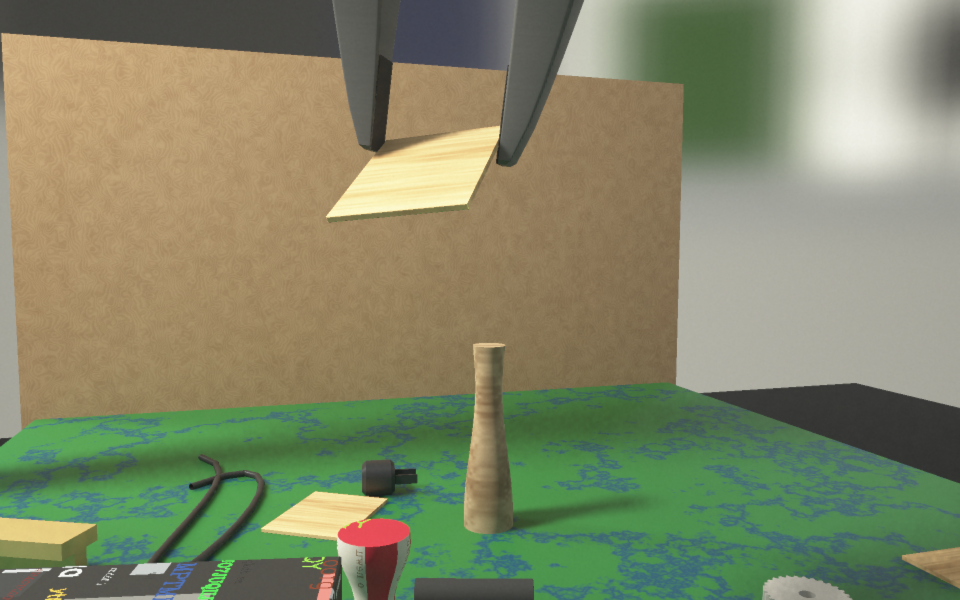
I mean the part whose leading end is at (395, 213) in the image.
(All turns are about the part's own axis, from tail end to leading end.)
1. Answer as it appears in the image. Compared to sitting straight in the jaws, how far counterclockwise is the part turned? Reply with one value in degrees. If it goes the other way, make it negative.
+13
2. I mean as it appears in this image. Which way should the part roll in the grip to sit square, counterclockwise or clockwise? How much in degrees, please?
13° clockwise
